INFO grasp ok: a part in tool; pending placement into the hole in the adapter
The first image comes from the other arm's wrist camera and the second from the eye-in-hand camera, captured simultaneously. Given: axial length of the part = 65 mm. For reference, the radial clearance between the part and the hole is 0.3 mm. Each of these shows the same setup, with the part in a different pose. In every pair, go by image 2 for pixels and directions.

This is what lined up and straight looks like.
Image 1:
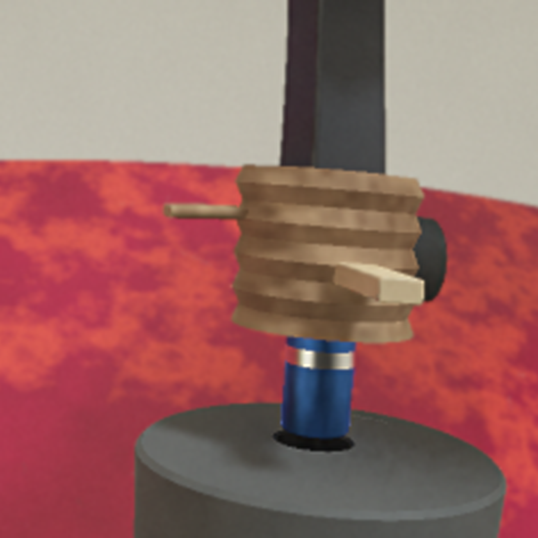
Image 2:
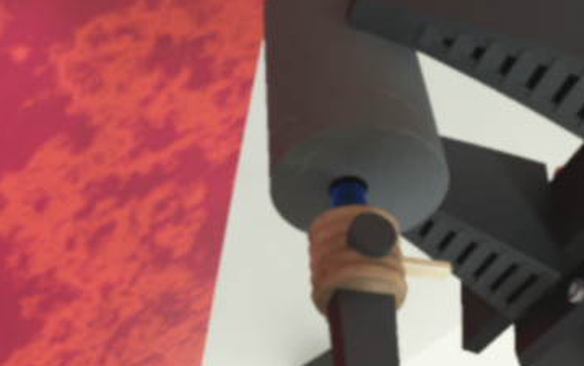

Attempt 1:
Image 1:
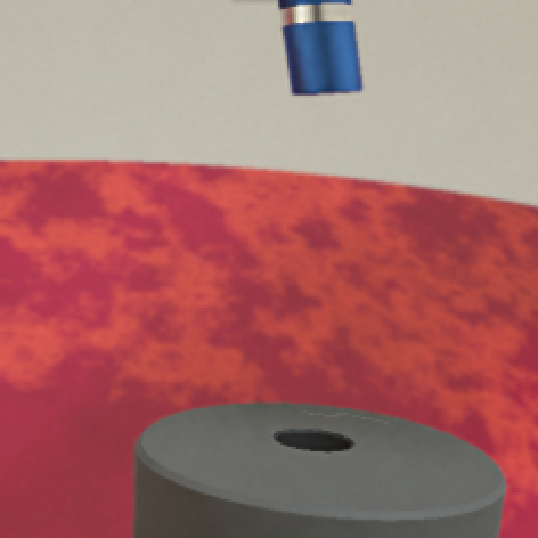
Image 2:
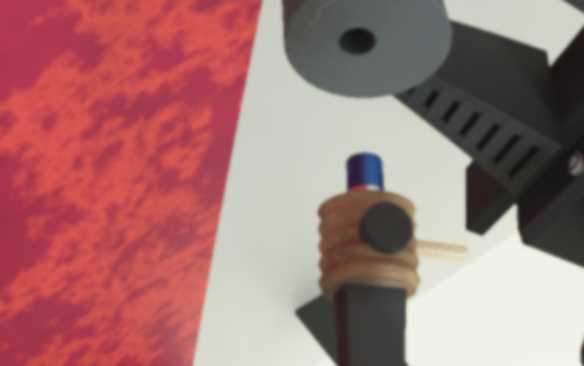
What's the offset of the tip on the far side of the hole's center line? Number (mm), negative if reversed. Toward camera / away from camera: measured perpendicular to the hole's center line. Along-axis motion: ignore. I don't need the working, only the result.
-0.6

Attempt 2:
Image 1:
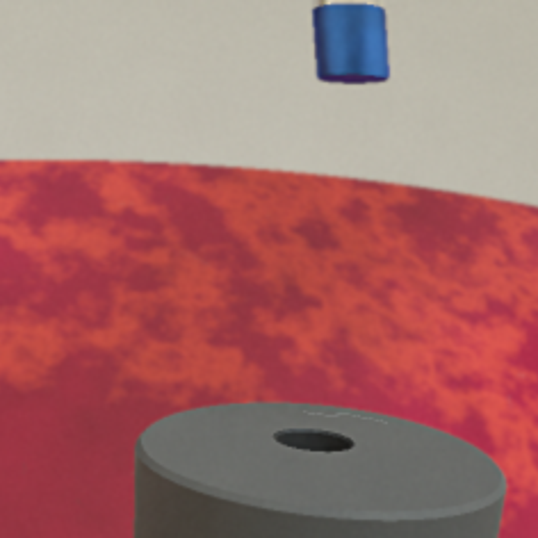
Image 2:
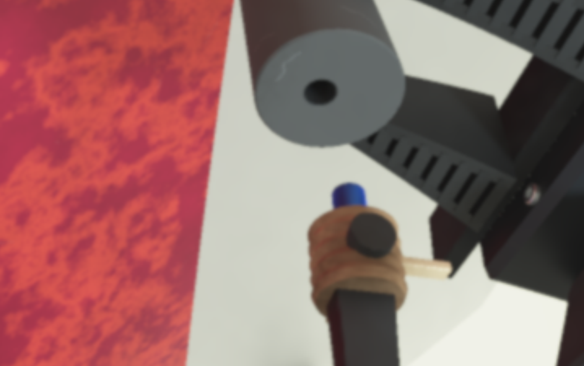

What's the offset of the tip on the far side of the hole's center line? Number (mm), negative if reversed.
-1.5
